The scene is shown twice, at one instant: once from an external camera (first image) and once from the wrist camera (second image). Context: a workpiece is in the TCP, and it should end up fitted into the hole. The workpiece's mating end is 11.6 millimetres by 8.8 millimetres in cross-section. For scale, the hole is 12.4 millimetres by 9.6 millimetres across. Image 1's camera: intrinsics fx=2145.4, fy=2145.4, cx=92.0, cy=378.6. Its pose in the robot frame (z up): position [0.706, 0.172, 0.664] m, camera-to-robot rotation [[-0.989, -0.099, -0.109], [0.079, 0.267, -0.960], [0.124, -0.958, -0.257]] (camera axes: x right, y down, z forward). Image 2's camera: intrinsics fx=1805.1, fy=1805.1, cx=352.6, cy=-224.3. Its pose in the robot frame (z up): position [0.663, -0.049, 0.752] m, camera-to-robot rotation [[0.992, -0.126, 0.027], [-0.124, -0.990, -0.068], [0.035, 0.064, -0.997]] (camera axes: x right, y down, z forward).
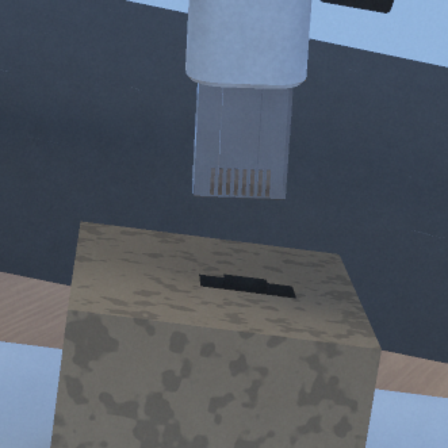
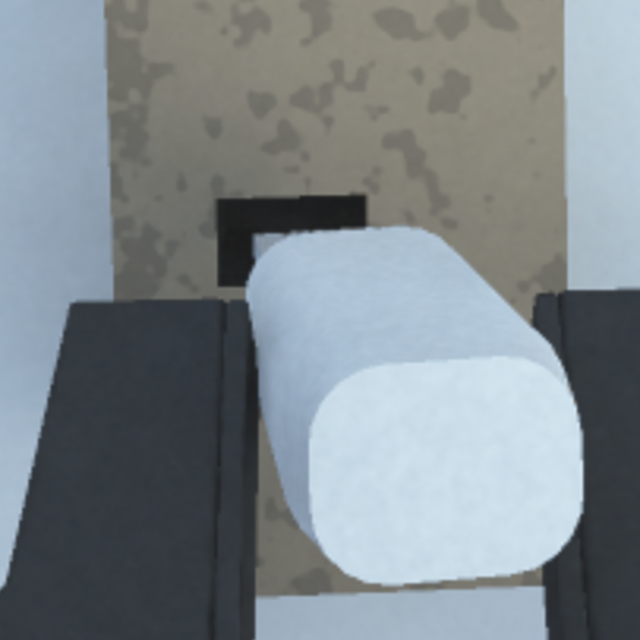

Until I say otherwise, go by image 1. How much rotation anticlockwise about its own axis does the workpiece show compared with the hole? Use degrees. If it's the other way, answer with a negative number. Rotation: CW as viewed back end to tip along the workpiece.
0
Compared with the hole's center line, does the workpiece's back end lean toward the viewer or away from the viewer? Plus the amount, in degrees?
9° toward
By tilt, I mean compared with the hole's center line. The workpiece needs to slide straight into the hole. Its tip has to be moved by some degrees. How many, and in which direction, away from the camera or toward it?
9 degrees, toward the camera.
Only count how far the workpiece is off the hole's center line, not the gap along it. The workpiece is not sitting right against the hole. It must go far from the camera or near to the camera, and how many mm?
Far from the camera, by 2 mm.
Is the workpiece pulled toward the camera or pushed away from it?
pulled
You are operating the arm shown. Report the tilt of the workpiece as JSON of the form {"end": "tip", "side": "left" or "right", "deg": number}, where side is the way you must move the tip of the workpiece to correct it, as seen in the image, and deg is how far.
{"end": "tip", "side": "left", "deg": 4}
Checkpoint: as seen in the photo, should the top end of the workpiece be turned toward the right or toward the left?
right
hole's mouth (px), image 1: (247, 286)
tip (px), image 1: (238, 191)
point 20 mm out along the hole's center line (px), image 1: (269, 133)
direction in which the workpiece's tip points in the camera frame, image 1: [-0.03, 0.92, 0.40]
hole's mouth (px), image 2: (292, 240)
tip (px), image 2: (332, 274)
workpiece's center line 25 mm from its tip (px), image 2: (376, 349)
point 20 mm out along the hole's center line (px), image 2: (293, 331)
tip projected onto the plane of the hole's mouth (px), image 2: (328, 222)
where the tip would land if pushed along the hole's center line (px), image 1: (224, 285)
